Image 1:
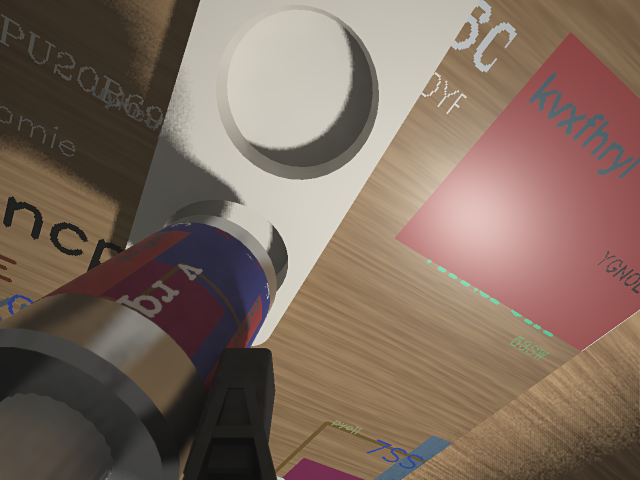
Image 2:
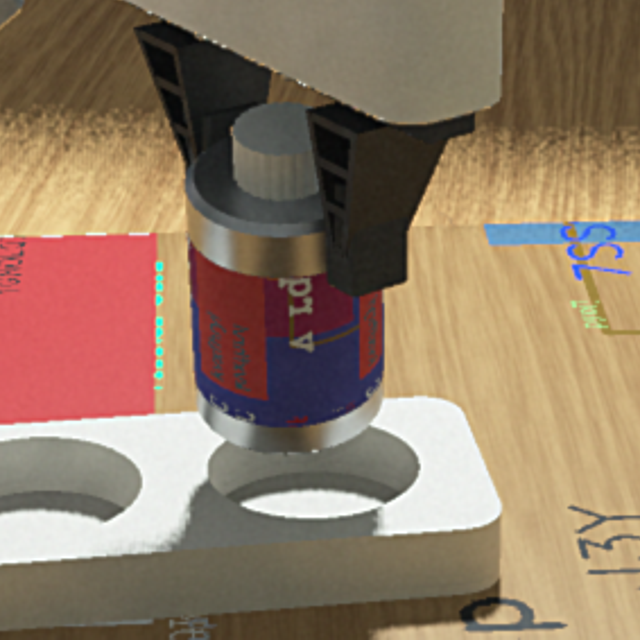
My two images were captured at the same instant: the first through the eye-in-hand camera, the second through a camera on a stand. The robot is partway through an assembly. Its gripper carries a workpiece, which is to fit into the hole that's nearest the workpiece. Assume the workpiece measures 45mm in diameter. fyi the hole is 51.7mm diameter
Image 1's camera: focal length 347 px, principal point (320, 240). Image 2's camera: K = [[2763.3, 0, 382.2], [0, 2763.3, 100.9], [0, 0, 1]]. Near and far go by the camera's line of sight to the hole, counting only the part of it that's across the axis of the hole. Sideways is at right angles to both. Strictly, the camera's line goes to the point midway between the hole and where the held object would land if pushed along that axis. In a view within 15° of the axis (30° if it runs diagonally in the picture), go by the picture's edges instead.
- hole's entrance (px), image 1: (224, 259)
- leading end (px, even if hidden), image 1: (215, 274)
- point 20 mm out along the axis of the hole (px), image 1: (210, 290)
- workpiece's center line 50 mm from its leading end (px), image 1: (114, 379)
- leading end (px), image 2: (289, 400)
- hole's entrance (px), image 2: (313, 466)
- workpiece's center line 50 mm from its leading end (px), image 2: (285, 228)
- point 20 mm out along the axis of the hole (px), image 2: (313, 391)
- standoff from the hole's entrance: 18.2 mm
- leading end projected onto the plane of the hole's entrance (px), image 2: (290, 468)
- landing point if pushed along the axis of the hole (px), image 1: (227, 248)
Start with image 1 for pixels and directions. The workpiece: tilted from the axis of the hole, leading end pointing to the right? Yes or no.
yes
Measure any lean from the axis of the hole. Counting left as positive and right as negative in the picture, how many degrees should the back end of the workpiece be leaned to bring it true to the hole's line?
-12°
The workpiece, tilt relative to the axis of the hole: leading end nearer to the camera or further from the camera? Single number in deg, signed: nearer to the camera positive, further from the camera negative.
-2
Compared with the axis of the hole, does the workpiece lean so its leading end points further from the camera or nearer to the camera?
further
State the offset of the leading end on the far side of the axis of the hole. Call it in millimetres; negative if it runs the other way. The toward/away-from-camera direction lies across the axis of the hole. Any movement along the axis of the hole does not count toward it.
-5.7
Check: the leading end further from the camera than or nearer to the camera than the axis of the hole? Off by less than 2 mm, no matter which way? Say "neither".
nearer
